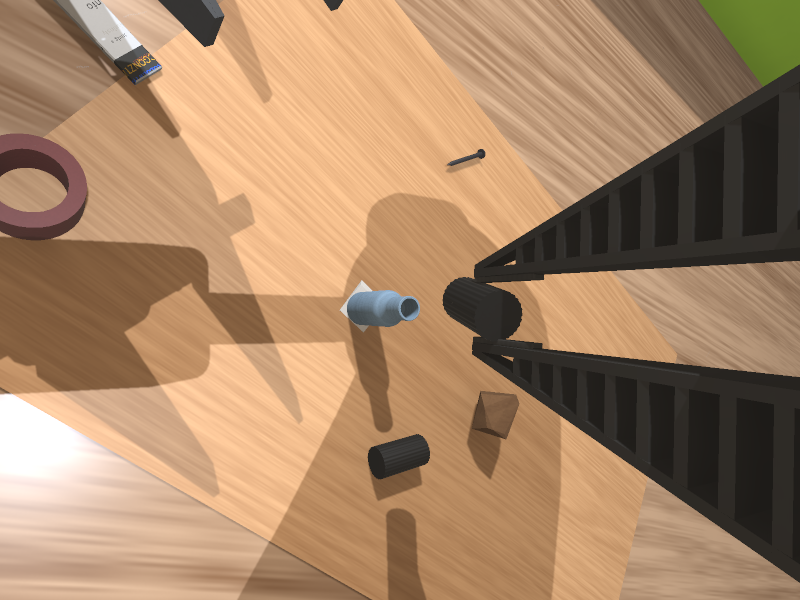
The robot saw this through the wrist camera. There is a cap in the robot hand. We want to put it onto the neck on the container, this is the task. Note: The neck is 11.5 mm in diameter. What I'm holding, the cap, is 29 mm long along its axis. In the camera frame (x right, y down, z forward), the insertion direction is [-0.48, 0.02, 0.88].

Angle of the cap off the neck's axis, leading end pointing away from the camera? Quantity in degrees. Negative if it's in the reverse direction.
+13
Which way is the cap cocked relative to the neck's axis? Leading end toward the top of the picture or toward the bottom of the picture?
up
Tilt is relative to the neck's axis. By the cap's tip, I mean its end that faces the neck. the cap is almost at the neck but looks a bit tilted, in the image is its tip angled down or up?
its tip is angled up.
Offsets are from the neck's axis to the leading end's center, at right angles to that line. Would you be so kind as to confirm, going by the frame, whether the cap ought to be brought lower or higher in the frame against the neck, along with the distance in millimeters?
Lower, 3.6 mm
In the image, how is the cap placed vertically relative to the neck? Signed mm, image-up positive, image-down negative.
+3.6 mm
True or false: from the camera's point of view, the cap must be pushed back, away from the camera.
True
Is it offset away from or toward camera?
Toward
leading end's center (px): (463, 298)
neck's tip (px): (409, 308)
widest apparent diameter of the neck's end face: 25 px
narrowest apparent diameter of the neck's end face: 21 px
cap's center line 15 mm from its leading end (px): (479, 307)
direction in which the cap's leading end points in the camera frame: [-0.26, -0.19, 0.95]
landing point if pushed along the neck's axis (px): (406, 300)
